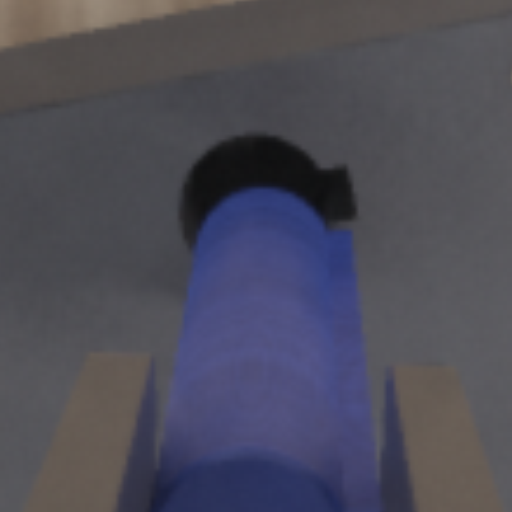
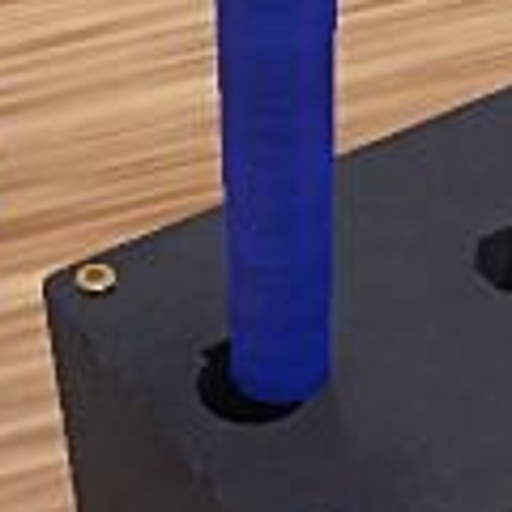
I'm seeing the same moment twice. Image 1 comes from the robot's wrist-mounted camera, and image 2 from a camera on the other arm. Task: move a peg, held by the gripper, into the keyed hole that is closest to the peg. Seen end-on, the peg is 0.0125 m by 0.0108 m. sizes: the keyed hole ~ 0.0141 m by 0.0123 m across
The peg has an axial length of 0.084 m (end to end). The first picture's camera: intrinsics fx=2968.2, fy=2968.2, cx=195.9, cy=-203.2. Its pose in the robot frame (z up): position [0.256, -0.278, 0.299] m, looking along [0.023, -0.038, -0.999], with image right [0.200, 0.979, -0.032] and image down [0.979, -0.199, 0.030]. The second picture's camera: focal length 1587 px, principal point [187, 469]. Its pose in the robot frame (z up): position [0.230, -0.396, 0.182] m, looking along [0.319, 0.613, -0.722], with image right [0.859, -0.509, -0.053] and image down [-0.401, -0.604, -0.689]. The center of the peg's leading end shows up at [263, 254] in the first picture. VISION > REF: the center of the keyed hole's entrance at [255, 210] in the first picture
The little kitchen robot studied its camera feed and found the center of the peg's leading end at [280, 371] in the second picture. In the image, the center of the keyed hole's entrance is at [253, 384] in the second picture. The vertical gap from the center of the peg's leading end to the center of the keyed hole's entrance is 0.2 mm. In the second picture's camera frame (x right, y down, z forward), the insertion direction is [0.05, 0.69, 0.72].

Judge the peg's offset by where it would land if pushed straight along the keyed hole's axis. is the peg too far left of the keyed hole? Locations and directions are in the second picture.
no
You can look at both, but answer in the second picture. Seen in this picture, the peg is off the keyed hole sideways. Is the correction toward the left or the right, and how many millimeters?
Toward the left, 3 mm
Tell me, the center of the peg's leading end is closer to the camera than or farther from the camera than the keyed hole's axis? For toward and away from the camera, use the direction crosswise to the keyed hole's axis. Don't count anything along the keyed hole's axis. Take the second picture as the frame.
Farther
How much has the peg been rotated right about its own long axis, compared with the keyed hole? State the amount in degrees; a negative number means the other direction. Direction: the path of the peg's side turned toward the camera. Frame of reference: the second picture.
-6
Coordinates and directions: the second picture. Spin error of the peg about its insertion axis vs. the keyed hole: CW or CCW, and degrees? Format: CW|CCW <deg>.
CW 6
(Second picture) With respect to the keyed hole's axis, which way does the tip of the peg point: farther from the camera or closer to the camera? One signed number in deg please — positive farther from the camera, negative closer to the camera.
0
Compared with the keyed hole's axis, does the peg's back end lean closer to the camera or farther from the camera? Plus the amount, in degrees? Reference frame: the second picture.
0°
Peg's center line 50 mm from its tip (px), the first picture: [255, 400]
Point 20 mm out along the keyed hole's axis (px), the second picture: [248, 238]
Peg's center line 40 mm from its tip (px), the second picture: [276, 49]
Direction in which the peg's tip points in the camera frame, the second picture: [0.05, 0.69, 0.72]
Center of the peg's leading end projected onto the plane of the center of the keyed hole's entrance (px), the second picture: [280, 372]
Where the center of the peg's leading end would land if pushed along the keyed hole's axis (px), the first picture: [263, 254]
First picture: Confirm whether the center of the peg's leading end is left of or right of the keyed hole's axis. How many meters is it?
Right, 0.001 m
